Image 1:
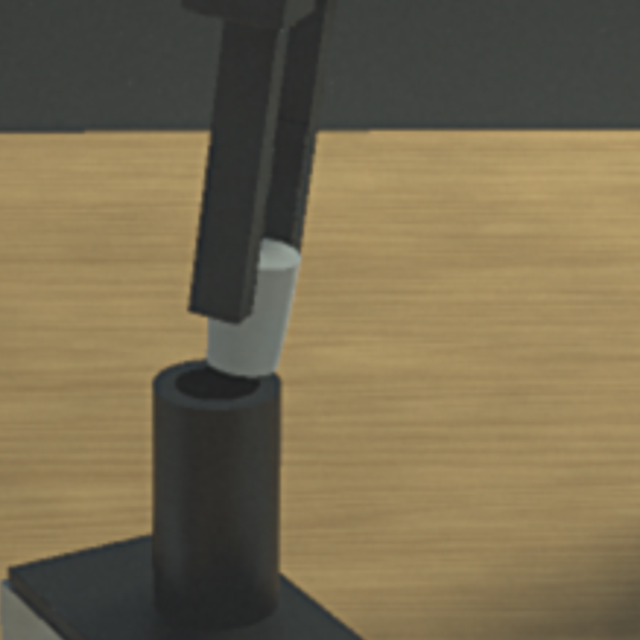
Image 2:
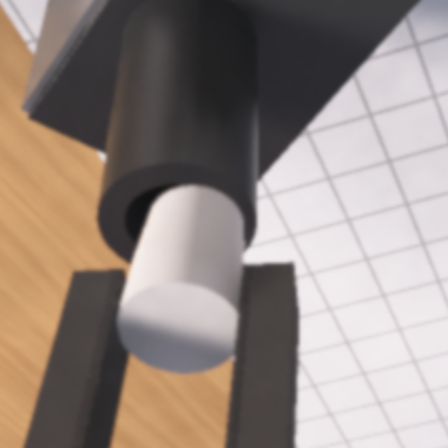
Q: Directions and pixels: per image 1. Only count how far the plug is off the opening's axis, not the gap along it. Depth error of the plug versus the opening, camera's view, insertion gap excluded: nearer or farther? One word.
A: nearer

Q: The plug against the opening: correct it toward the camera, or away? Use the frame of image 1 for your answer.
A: away

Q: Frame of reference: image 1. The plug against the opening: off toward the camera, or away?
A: toward the camera

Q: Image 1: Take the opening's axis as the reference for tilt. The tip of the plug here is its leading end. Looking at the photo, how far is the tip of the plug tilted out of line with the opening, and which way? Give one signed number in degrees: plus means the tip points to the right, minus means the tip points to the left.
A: -7°

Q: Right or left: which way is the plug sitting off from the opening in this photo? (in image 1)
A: right

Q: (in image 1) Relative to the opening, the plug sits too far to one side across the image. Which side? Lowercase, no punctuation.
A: right
